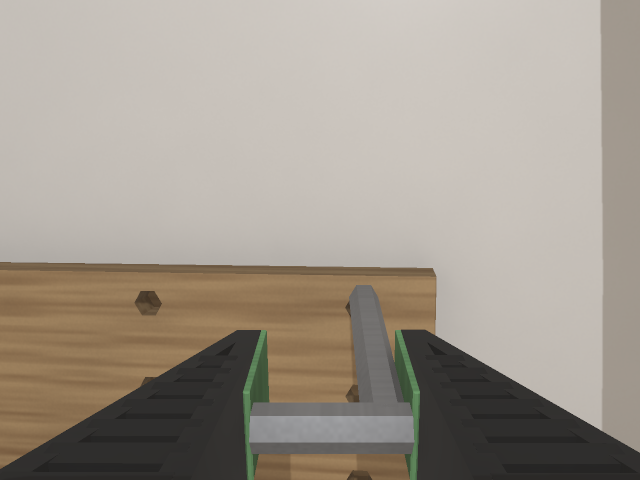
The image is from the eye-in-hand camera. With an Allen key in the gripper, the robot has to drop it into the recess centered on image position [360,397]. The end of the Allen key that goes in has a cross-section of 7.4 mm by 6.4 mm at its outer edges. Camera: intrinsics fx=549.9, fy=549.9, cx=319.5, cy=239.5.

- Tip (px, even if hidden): (363, 296)
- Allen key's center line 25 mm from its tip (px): (370, 336)
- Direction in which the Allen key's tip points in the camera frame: [0.02, -0.24, 0.97]
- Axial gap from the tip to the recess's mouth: 5 mm
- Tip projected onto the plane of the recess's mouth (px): (364, 291)
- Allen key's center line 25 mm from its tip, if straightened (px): (359, 324)

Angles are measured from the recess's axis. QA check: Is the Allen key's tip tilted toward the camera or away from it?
The tip is tilted 5° toward the camera.

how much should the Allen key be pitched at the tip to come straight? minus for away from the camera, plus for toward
-5°

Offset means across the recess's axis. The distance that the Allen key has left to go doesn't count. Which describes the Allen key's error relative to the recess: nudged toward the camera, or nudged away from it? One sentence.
It's nudged toward the camera.

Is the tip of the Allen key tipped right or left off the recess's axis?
Left
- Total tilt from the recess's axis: 8°
